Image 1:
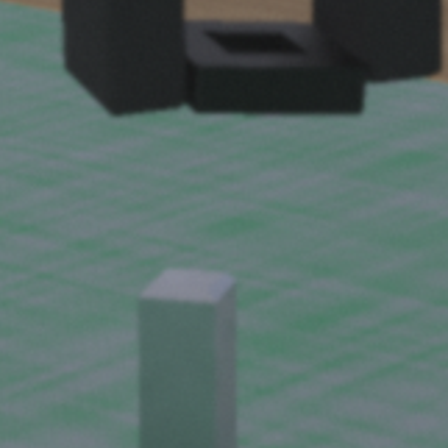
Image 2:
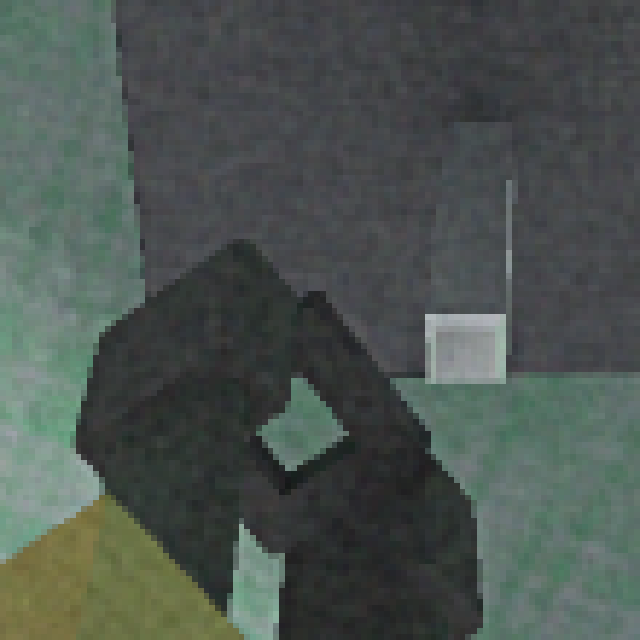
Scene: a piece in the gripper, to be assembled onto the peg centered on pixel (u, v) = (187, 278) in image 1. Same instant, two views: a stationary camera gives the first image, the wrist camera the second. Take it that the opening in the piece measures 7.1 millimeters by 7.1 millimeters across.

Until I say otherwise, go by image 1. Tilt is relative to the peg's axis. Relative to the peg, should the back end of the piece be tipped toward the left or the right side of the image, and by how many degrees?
Toward the left side, 6 degrees

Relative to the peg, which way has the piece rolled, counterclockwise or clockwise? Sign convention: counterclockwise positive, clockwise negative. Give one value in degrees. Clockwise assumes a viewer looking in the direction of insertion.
34

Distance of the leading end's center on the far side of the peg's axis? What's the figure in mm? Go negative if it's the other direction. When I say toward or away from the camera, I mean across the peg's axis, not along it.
10.9
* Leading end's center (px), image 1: x=250, y=91
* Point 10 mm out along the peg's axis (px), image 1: x=186, y=156
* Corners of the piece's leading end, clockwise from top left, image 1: x=139, y=66, x=304, y=68, x=365, y=116, x=193, y=115
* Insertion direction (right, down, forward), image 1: [0.01, 0.98, 0.19]
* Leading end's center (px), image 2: x=297, y=412
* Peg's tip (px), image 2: x=465, y=354
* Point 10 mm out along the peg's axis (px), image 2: x=460, y=418
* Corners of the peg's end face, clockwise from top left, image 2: x=434, y=328, x=494, y=327, x=496, y=380, x=437, y=380
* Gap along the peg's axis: 12.5 mm
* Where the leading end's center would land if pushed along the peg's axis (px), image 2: x=314, y=333
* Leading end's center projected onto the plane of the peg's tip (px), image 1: x=251, y=239
